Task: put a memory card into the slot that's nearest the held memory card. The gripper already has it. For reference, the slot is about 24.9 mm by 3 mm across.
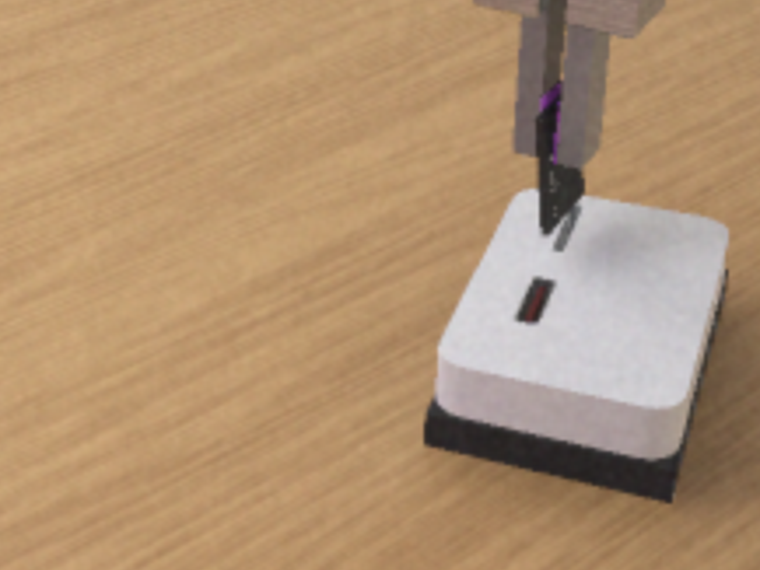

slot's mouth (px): (567, 227)
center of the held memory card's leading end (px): (563, 214)
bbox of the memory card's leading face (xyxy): [540, 193, 584, 237]
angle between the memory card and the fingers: 6°
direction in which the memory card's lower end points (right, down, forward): [0.12, 0.91, 0.40]
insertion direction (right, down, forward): [0.02, 0.90, 0.44]
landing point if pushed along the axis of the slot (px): (560, 240)
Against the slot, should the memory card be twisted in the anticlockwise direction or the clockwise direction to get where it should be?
anticlockwise
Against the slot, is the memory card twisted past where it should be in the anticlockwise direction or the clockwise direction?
clockwise
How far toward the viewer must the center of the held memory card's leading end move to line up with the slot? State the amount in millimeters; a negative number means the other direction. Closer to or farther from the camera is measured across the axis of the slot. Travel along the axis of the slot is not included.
-7.0
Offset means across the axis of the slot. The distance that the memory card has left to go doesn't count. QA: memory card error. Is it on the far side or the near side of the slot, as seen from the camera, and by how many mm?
Near side, 7.0 mm
